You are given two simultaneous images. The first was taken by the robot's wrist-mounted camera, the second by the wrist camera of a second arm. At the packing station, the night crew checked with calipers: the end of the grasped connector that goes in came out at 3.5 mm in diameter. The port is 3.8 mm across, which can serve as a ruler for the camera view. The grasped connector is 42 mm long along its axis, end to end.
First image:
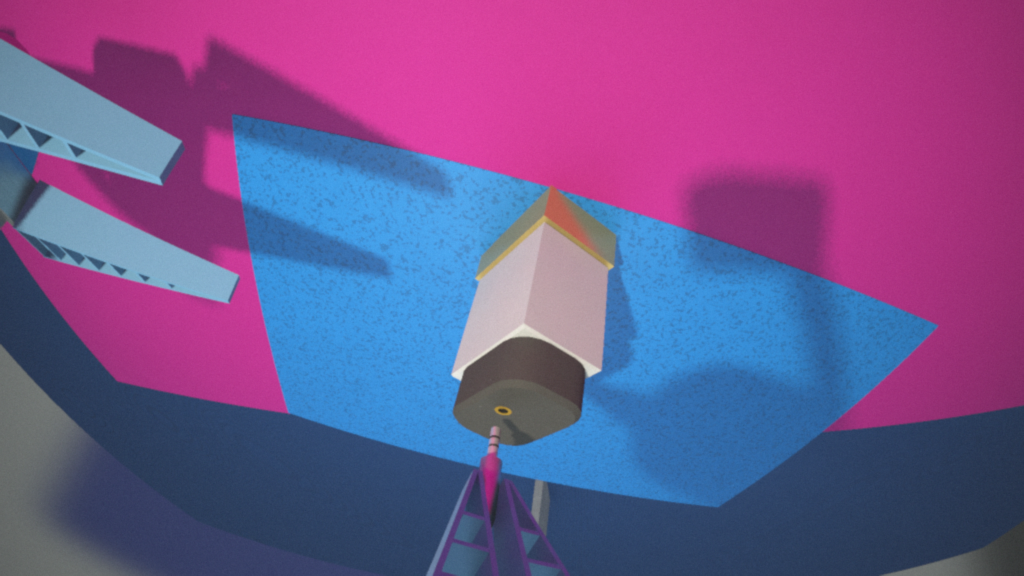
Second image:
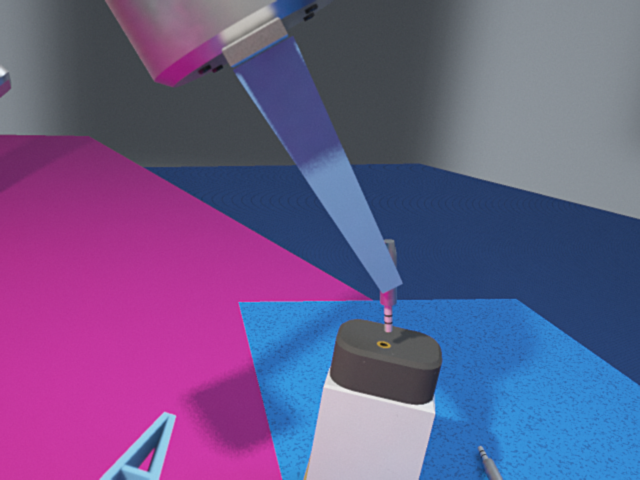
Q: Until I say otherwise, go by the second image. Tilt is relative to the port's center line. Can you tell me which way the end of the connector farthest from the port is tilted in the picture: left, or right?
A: Left

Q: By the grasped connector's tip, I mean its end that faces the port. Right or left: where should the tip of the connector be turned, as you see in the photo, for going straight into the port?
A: left

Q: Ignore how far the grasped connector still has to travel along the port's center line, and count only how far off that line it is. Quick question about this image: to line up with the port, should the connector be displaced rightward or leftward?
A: It should be displaced leftward.

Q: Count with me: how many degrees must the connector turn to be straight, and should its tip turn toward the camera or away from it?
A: 3 degrees, toward the camera.

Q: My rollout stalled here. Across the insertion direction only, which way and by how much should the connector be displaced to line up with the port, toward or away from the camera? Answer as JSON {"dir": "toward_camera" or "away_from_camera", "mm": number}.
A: {"dir": "away_from_camera", "mm": 0.7}
